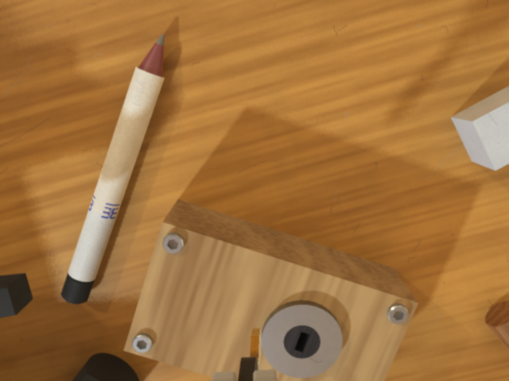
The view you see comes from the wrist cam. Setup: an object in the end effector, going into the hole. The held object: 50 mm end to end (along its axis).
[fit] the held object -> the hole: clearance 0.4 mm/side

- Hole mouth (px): (302, 342)
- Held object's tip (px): (257, 331)
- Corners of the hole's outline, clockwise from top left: (301, 331), (309, 334), (302, 352), (294, 349)
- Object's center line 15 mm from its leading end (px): (254, 358)
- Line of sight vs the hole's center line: 30°
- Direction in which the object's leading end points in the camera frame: [0.05, -0.21, 0.98]
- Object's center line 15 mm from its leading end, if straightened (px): (256, 359)
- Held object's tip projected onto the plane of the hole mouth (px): (257, 305)

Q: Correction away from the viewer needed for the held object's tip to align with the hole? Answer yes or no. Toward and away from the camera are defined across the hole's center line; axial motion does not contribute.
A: Yes

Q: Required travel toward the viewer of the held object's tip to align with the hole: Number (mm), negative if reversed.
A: -14.5

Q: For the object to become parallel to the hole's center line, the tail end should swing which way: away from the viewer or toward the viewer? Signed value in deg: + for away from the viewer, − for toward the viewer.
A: 1

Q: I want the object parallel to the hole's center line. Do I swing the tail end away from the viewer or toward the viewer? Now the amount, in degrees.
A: 1° away

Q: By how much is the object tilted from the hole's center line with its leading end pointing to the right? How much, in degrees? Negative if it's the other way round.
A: 2

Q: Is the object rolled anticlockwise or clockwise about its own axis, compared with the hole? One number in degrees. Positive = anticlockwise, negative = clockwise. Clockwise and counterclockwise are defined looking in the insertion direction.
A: 22

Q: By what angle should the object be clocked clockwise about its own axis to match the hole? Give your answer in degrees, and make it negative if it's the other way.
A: 22

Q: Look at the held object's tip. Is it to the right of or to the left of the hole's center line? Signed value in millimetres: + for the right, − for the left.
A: -13.8

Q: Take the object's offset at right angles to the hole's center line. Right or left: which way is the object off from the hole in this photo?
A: It's off to the left.
